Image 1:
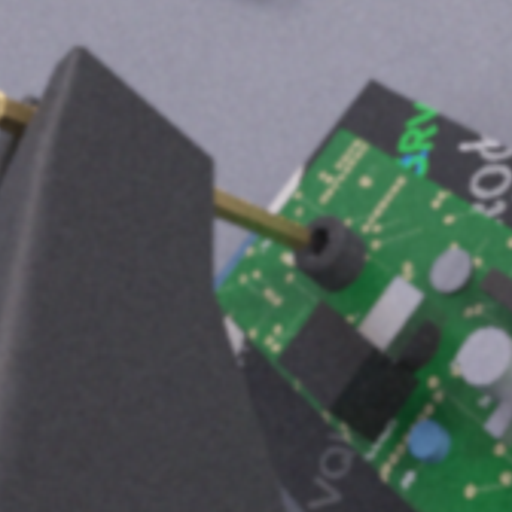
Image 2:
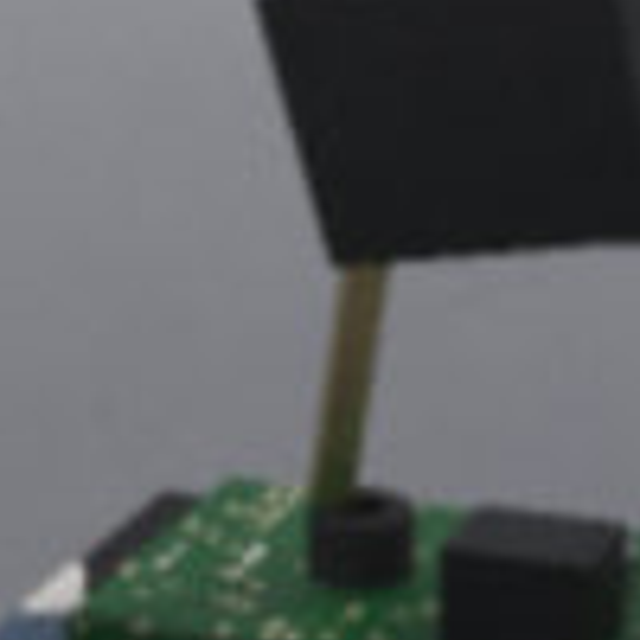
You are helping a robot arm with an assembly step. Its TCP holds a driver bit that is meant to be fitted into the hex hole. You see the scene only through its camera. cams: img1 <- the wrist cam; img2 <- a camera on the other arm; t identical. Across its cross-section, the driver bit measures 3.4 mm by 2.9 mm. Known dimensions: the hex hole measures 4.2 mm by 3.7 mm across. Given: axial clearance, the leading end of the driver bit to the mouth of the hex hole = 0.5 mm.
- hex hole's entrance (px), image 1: [316, 241]
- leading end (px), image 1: [300, 238]
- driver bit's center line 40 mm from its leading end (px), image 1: [48, 131]
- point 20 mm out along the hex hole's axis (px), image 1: [205, 150]
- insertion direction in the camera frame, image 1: [0.62, 0.61, 0.49]
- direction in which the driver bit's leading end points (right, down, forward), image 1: [0.61, 0.41, 0.67]
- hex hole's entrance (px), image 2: [361, 505]
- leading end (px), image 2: [330, 498]
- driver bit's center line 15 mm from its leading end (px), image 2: [357, 322]
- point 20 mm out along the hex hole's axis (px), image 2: [362, 236]
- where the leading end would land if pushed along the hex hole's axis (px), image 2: [330, 505]
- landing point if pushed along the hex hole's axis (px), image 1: [302, 240]
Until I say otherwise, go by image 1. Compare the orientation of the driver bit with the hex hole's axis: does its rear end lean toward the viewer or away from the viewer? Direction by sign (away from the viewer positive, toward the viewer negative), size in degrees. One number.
-12
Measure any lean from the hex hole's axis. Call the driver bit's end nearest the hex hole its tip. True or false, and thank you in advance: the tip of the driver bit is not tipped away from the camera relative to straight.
False
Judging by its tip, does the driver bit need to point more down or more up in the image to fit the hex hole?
down
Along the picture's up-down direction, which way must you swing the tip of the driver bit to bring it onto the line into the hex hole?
Downward
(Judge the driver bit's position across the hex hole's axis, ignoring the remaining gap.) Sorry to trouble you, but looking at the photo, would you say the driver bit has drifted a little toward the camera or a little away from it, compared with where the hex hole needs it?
away
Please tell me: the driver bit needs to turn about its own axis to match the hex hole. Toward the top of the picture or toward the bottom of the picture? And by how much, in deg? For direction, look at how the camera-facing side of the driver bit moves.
Can't tell exactly from this view: probably between 33 degrees up and 1 degree down. I'd look again from closer, or from another side.
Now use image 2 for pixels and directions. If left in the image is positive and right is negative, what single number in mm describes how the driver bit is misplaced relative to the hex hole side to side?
+2.2 mm
